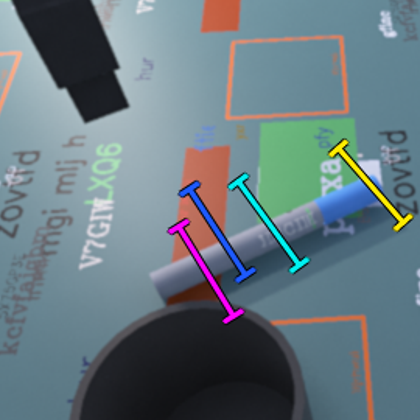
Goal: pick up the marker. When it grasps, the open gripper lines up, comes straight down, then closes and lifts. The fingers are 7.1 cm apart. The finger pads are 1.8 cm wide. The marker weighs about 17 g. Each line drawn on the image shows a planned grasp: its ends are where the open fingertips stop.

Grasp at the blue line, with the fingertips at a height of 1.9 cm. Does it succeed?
No
